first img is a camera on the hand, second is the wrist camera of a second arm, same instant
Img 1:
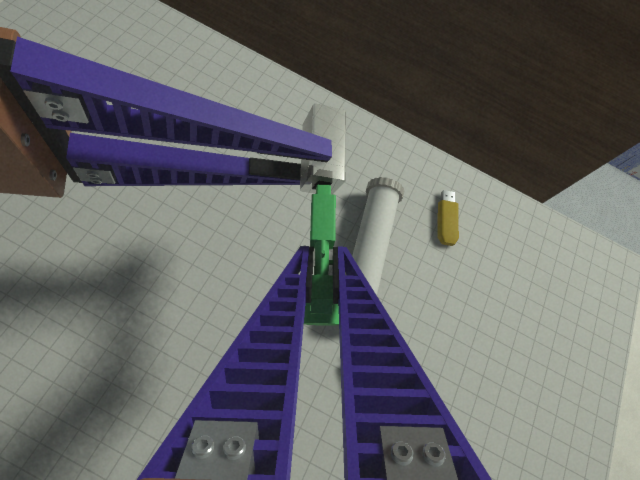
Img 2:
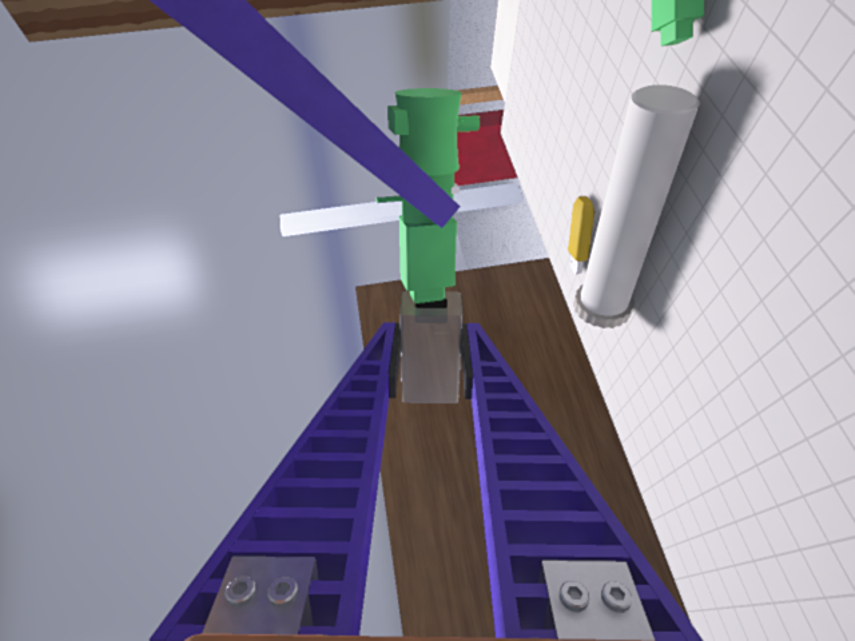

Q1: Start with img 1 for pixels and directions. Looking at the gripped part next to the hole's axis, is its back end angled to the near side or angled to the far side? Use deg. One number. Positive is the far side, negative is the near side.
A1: 0
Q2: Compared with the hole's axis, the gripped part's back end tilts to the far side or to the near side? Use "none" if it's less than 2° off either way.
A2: none
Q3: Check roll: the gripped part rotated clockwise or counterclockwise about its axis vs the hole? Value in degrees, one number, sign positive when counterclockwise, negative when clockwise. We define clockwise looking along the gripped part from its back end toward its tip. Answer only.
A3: 16
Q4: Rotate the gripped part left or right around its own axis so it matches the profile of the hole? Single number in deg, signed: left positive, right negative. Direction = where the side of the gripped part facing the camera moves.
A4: -16
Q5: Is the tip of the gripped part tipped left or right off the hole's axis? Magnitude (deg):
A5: 0°
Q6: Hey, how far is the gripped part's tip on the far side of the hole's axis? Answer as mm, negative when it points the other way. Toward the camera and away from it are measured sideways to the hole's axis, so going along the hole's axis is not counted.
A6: -1
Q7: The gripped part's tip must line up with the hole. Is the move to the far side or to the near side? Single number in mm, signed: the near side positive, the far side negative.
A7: -1
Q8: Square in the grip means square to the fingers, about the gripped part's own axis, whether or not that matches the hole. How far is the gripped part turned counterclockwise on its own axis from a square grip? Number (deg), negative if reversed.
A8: -3
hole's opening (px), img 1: [321, 186]
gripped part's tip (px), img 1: [323, 189]
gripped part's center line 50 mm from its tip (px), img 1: [321, 281]
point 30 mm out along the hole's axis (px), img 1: [320, 239]
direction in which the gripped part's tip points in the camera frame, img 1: [0.02, -0.97, 0.25]
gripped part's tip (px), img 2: [427, 296]
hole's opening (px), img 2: [431, 303]
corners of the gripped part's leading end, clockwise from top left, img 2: [410, 294], [438, 290], [444, 299], [415, 303]
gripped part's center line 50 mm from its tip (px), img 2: [428, 162]
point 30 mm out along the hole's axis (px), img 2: [432, 228]
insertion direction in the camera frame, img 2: [-0.01, 0.85, 0.53]
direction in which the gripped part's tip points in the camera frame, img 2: [-0.01, 0.85, 0.53]
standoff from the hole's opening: 2 mm
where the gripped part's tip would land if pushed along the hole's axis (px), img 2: [427, 302]
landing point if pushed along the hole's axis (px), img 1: [323, 184]
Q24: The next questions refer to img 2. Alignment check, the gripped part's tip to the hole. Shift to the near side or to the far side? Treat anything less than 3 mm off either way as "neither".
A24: neither
